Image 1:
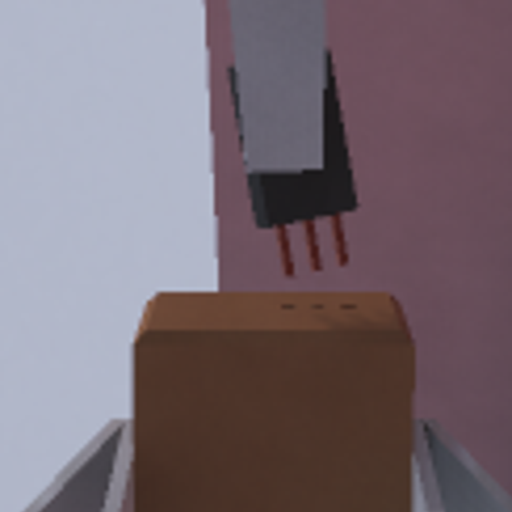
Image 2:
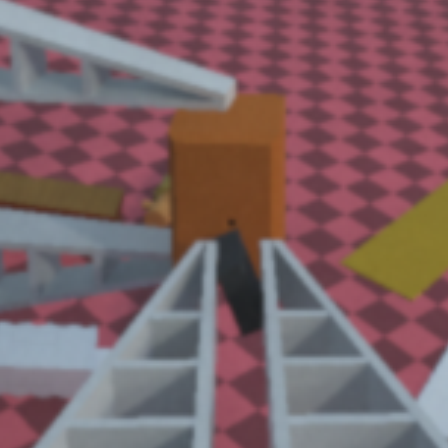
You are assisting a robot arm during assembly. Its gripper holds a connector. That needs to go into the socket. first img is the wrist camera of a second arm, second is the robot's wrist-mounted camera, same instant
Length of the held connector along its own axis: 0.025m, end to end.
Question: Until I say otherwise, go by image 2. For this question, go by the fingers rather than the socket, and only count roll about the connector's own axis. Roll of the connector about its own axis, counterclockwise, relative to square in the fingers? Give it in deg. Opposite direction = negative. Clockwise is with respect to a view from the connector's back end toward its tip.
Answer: 21
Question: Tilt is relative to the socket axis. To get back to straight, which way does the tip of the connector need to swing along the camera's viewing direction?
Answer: Toward the camera
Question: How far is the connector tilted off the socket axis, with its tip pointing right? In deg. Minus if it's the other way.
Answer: -5
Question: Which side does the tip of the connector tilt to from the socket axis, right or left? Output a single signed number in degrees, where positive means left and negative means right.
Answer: 5
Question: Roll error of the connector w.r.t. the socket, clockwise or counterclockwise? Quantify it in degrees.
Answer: counterclockwise, 21°
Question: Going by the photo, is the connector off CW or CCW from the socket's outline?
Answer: It's off 21° CCW.
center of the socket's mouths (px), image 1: [319, 307]
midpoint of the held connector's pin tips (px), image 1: [316, 270]
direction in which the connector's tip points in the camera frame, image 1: [0.18, 0.98, -0.01]
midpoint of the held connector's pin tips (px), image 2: [237, 250]
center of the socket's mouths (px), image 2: [231, 241]
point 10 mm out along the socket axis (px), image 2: [225, 268]
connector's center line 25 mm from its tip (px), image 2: [241, 299]
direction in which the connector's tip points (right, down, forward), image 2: [-0.04, -0.13, 0.99]
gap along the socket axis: 4.0 mm
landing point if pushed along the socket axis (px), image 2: [239, 240]
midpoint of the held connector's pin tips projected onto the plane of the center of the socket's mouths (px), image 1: [316, 304]
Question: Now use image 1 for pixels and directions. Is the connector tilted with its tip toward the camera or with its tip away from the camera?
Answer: It's tilted 7° with its tip toward the camera.
